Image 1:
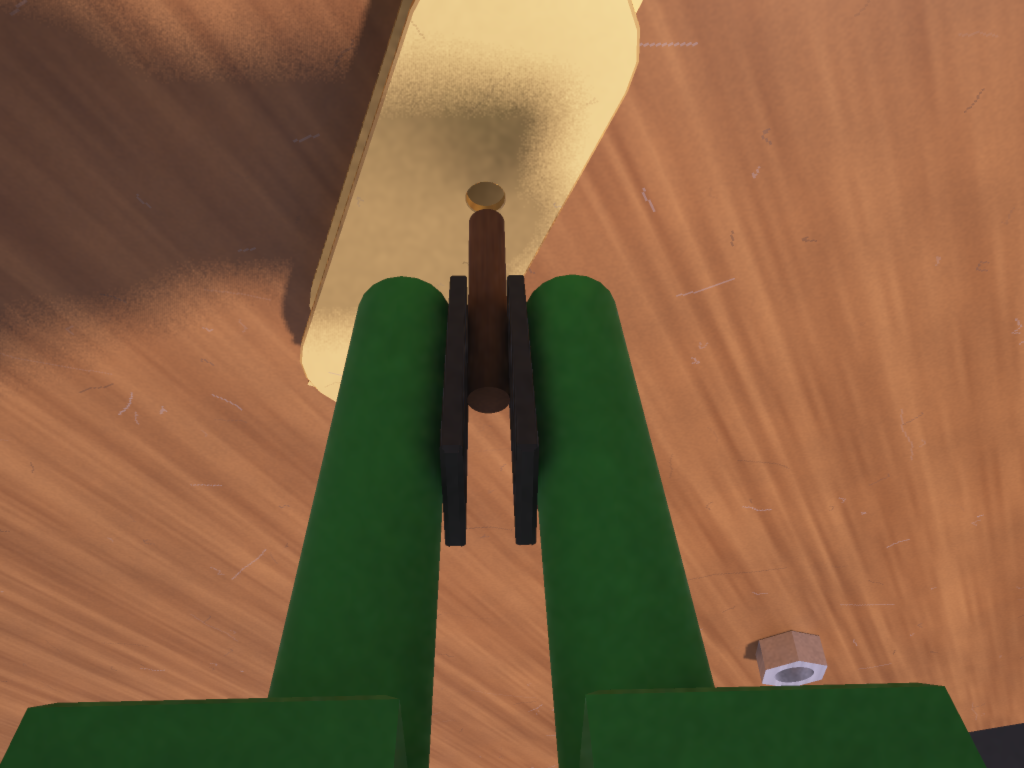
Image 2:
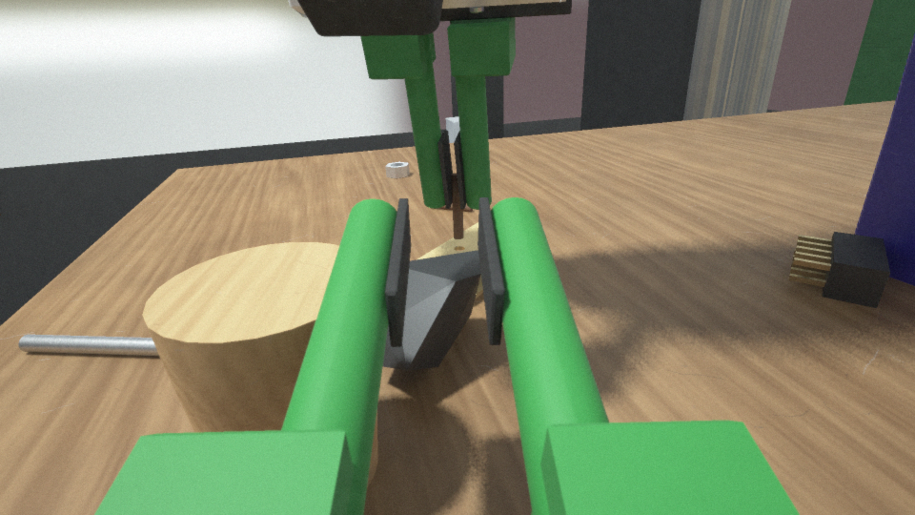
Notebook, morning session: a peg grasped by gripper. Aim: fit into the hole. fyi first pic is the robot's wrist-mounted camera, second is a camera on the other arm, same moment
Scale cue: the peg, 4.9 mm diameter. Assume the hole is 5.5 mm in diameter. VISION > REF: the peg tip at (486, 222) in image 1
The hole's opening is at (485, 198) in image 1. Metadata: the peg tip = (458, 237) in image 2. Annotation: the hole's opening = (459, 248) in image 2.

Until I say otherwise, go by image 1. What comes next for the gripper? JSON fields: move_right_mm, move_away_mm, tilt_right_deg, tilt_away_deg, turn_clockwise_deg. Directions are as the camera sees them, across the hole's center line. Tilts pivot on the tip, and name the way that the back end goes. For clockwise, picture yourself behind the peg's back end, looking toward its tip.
{"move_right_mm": -0.1, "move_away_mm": 0.3, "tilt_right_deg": 0, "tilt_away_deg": -1, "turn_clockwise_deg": 0}

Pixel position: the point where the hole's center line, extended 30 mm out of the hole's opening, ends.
(487, 351)

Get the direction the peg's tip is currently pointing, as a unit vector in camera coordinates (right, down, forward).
[-0.03, -0.77, 0.64]

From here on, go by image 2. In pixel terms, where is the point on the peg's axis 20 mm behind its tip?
(457, 198)

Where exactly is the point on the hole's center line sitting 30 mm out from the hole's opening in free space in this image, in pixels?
(456, 189)

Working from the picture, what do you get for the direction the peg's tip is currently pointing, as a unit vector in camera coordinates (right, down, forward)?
[0.04, 0.92, 0.40]

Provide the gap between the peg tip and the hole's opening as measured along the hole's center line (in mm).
5.8 mm

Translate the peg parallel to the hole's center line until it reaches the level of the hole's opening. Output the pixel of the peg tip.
(459, 248)

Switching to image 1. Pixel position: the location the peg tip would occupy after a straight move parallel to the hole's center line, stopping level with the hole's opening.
(486, 197)
